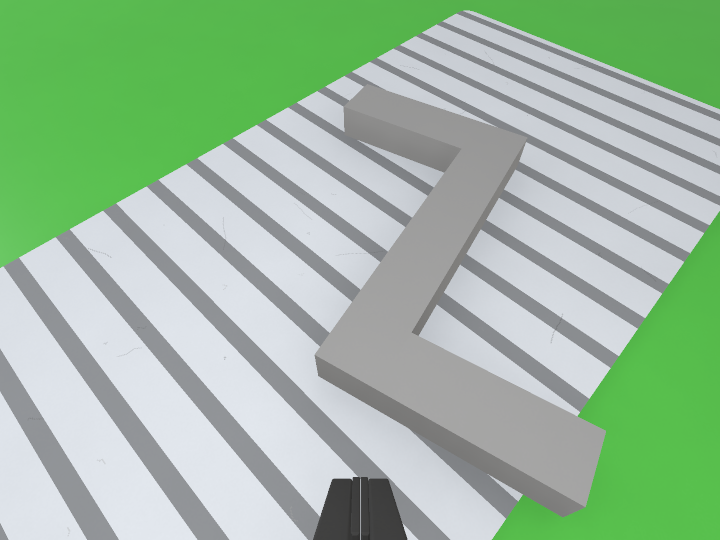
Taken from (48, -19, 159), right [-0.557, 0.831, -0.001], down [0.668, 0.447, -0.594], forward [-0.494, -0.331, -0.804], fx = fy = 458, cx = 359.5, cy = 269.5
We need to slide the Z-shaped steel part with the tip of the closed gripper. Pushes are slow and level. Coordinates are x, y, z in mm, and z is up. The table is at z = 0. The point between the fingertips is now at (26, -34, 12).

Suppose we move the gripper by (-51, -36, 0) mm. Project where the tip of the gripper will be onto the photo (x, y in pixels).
(356, 310)

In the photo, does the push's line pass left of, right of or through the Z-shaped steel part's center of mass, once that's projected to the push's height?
Left of it

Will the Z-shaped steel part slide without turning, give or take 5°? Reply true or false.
false

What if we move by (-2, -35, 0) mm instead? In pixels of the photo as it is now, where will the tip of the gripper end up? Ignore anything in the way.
(273, 419)

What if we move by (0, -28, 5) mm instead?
(282, 433)

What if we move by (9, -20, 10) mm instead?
(281, 471)

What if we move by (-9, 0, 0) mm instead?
(376, 467)

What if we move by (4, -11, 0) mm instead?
(322, 483)
